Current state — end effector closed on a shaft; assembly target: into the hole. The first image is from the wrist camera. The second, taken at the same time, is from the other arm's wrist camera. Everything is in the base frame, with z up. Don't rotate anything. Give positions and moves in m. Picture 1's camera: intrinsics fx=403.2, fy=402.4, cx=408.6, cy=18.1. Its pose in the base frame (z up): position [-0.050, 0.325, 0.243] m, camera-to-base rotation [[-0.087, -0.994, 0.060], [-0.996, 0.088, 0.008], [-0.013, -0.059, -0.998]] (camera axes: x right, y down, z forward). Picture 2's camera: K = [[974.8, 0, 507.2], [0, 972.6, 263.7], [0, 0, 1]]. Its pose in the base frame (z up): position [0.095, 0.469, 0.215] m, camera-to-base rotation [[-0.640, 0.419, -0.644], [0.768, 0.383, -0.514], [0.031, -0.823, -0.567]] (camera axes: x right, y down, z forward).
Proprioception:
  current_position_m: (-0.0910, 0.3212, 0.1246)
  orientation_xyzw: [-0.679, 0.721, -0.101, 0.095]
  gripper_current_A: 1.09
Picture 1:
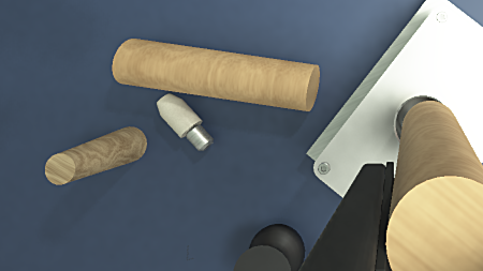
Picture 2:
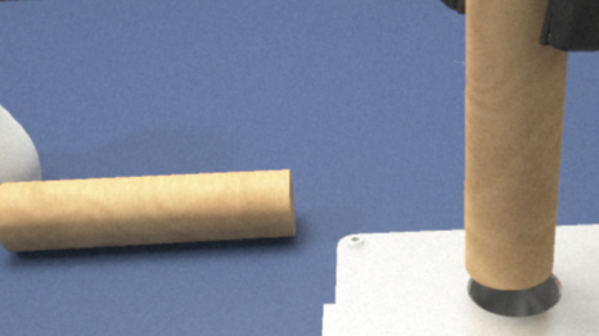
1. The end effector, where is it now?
(-0.0910, 0.3212, 0.1246)
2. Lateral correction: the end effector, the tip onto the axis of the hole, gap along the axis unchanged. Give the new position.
(-0.0902, 0.3244, 0.1246)
